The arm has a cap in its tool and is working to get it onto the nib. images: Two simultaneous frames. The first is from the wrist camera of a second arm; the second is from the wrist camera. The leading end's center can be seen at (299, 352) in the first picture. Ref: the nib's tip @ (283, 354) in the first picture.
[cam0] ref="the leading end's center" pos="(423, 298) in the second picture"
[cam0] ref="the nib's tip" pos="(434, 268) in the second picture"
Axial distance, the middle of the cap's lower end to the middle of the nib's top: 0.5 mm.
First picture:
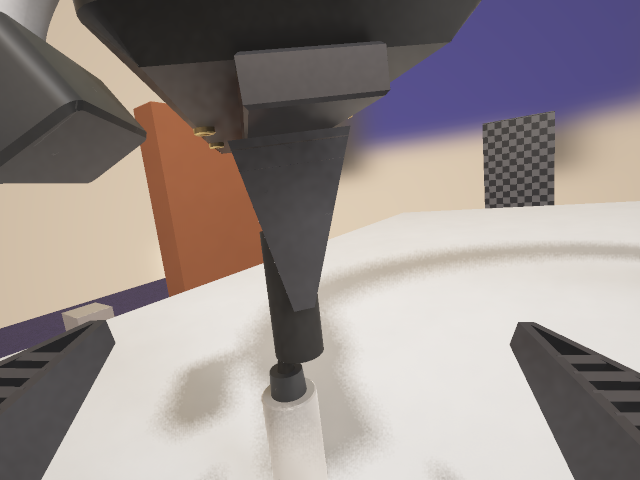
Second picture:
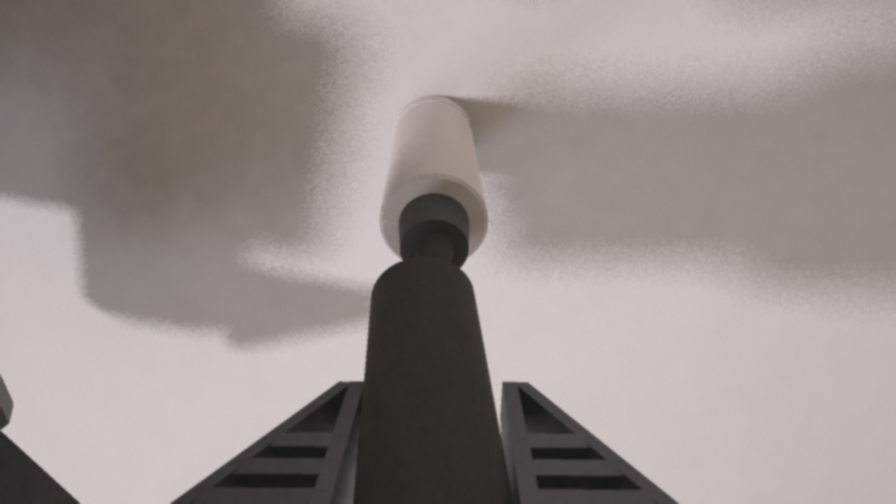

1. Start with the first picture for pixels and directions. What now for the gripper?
Tilt the cap's rear end 2.3° towards the camera, pivoting on its leading end. Move the cap 5.4 mm left and 1.6 mm away from the camera. Then guide it straight on.

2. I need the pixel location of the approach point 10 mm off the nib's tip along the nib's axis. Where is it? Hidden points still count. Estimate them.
(280, 326)

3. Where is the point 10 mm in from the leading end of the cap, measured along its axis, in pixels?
(296, 323)

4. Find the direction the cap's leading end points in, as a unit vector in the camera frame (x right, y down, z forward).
[0.11, 0.99, 0.12]

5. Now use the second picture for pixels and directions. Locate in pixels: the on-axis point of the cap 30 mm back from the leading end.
(431, 466)

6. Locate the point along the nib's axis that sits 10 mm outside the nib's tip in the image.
(435, 309)

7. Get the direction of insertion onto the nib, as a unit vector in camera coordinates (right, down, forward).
[-0.03, -0.53, 0.85]

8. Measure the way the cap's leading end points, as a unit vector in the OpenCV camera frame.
[-0.07, -0.54, 0.84]

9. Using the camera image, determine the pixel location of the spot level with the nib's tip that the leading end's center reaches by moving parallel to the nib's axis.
(423, 297)

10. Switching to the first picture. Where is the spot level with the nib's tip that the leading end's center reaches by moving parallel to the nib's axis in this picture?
(300, 353)

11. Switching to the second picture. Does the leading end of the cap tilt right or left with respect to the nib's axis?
Left

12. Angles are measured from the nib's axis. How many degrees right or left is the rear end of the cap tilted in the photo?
2.3° right.
